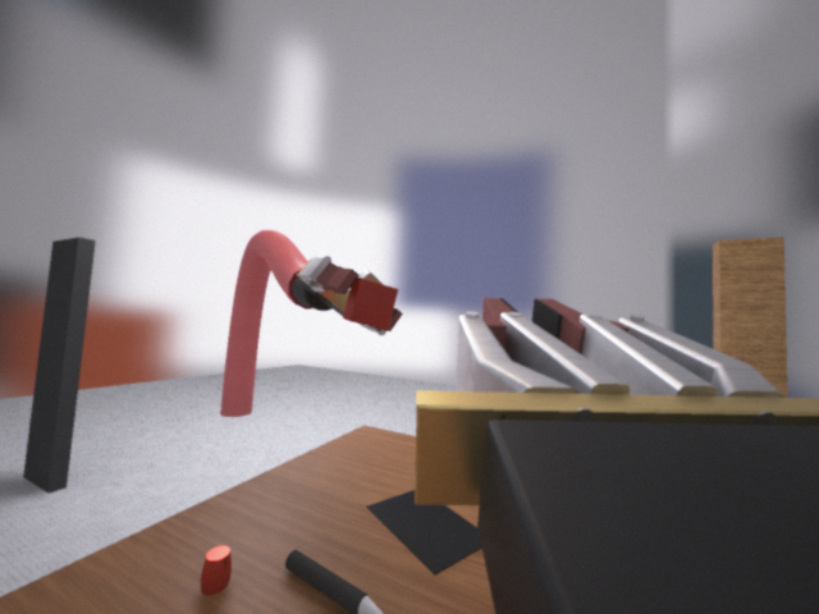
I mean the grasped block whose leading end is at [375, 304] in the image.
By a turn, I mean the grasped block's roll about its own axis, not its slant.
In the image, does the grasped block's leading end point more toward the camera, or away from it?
Toward
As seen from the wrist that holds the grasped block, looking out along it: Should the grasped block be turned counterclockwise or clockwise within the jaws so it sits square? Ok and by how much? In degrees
Counterclockwise, 24°
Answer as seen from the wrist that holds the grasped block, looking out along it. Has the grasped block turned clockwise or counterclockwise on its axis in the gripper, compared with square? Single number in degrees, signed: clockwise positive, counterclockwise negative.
+24
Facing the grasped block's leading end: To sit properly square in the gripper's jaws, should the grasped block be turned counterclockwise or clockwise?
Clockwise
